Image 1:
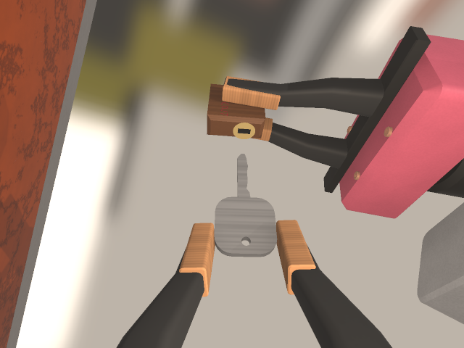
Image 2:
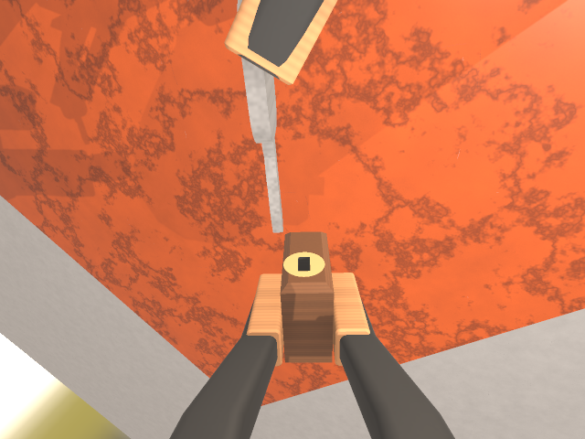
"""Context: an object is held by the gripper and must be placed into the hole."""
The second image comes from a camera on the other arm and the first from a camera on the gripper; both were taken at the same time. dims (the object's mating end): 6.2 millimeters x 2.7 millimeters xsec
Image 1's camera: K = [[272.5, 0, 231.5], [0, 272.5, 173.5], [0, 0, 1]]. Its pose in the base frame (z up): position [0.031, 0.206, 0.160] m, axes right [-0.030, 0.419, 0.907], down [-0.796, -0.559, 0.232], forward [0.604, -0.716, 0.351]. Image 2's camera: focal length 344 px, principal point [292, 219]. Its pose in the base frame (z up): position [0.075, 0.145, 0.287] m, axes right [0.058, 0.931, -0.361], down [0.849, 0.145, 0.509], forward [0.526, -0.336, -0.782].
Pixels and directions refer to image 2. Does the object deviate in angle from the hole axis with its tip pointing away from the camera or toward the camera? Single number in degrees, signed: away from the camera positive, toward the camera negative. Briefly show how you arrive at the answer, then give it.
If it were straight, the object would be seen about 60° from end-on
It's seen about 58° from end-on
Its rear end leans 60 - 58 = 2° toward the camera, so its tip points away from the camera
=> 2
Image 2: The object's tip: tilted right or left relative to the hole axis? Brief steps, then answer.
Tip at [278, 230]
30 mm back along its center line: [266, 122]
If it were straight, that would be at [270, 121]
The difference has a component of 4.5 px left
At about 4.25 px/mm, that's 4.5 / 4.25 = 1.1 mm
Its rear end leans asin(1.1 / 30) = 2° that way, so its tip points right
=> right
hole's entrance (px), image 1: [244, 131]
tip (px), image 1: [242, 155]
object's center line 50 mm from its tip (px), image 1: [245, 244]
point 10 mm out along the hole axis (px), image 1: [244, 144]
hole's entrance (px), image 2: [304, 263]
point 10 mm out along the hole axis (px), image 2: [303, 234]
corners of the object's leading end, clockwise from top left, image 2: [273, 229], [283, 228], [283, 232], [273, 232]
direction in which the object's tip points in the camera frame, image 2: [0.07, 0.86, 0.50]
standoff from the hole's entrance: 11.5 mm
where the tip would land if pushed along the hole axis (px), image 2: [280, 264]
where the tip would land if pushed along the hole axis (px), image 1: [242, 140]
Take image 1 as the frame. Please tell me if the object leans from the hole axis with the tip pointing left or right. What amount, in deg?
left, 1 degree
